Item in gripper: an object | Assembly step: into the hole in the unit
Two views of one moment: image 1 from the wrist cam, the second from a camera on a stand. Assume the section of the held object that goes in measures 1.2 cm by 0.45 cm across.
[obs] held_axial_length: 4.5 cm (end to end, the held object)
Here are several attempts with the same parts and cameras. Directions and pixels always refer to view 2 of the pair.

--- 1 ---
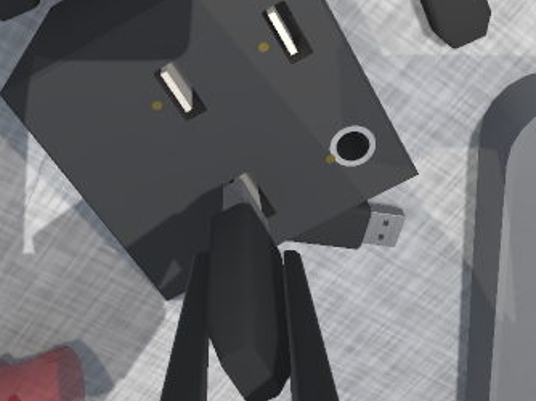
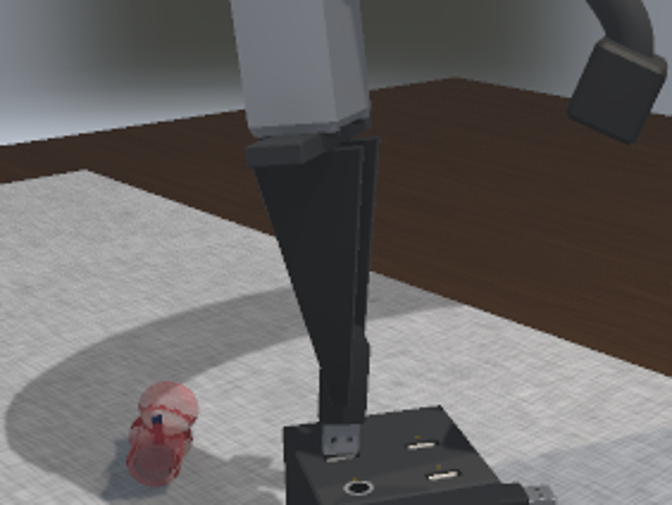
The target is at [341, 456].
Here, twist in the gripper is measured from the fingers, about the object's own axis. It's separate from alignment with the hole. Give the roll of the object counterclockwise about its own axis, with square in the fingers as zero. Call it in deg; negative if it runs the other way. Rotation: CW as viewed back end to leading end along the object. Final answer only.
27.5
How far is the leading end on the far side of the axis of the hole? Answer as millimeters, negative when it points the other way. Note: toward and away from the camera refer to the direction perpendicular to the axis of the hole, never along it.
1.7
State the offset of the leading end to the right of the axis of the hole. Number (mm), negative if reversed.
-0.5
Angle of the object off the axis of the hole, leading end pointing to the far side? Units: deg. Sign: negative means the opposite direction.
-2.8
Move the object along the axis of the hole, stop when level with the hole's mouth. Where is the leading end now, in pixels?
[339, 454]
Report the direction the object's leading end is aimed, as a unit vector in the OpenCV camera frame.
[-0.09, 0.93, 0.35]

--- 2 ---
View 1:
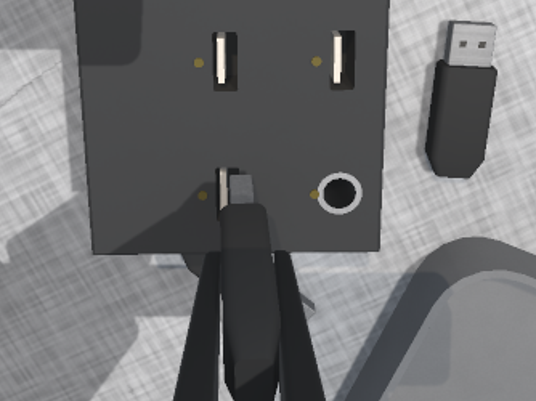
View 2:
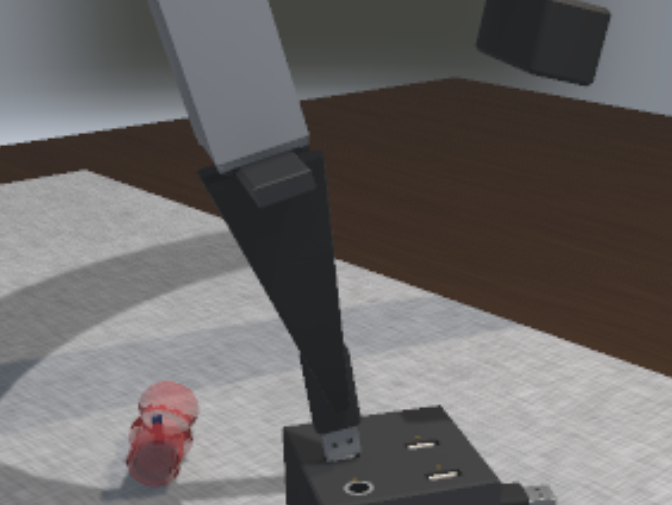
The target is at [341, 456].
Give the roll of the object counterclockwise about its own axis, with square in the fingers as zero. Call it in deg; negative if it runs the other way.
-0.2
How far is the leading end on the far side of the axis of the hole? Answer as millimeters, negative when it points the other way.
-2.7
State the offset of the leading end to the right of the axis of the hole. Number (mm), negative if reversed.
0.8
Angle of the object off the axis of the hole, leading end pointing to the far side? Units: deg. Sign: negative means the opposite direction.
4.4
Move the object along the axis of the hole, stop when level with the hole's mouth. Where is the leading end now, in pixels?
[343, 459]
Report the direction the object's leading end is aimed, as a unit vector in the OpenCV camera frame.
[0.11, 0.87, 0.49]

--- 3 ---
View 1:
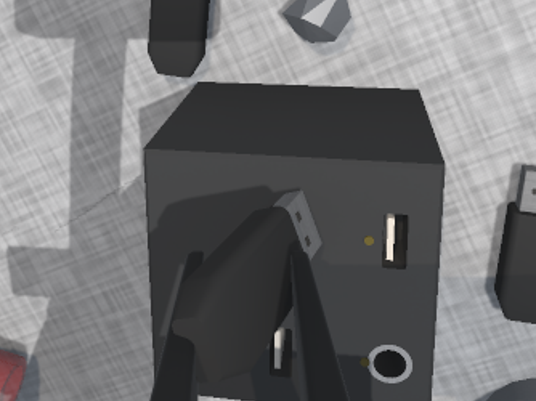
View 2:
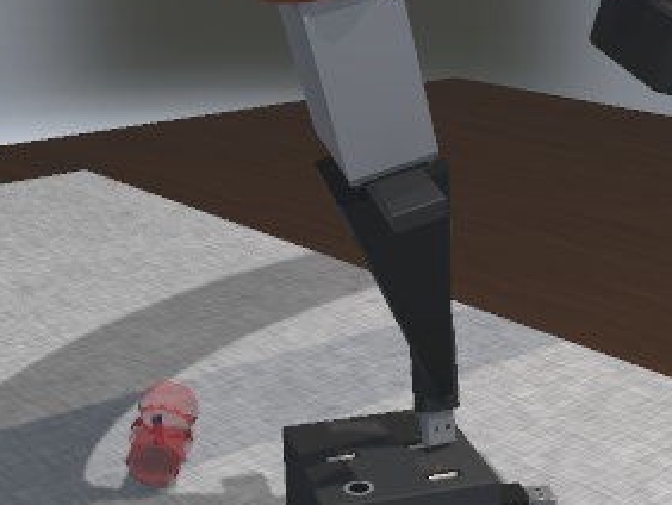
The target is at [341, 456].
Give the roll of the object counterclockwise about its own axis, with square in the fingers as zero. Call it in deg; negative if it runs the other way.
21.7
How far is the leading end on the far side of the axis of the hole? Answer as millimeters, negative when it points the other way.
4.7
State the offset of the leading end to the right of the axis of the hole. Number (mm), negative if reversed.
34.1
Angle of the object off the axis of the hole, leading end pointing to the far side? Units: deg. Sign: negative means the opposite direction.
-15.7
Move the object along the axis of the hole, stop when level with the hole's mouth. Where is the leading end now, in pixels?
[439, 448]
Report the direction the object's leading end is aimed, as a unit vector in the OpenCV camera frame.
[0.06, 0.99, 0.15]

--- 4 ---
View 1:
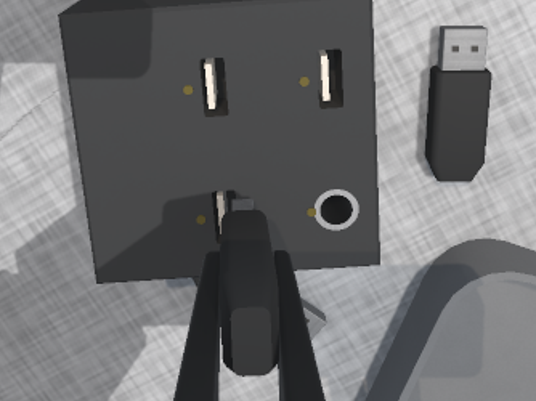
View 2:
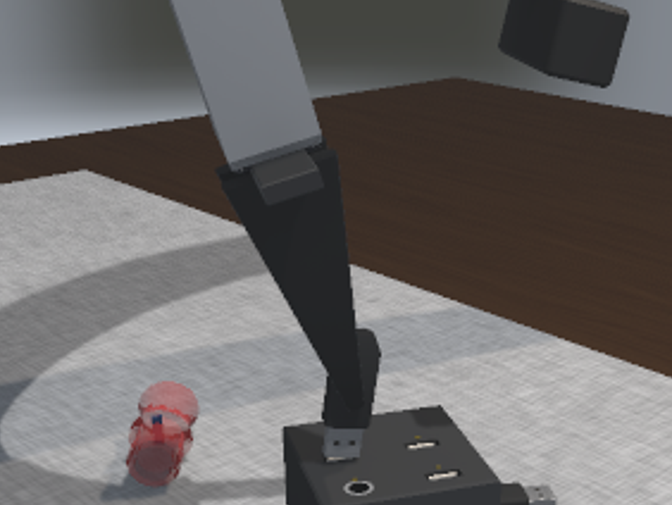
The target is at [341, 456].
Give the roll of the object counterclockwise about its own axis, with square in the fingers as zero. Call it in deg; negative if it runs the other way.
1.6
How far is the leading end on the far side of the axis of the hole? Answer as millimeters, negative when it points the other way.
-3.9
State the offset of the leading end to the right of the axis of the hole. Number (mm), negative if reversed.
-0.1
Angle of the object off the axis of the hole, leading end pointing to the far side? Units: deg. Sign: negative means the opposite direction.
0.0
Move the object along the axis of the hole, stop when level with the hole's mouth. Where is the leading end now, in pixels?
[341, 461]
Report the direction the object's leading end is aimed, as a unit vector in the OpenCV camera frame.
[-0.17, 0.91, 0.38]
